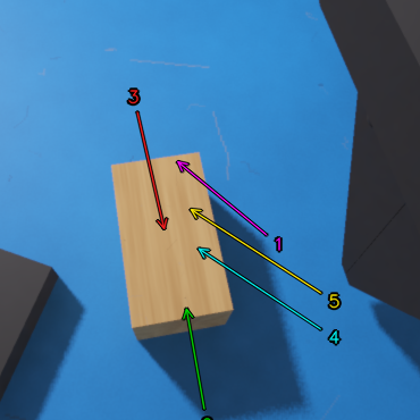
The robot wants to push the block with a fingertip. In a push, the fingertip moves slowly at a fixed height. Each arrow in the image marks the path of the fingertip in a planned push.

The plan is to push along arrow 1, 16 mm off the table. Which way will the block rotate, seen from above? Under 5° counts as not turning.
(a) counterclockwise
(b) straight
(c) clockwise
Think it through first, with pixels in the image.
The push goes from [266, 234] to [178, 161].
In the image, it goes mostly left.
The center of mass is at [168, 245].
The push's line passes above the center of mass.
Pushing left, above the center of mass, turns it counterclockwise.
Answer: a
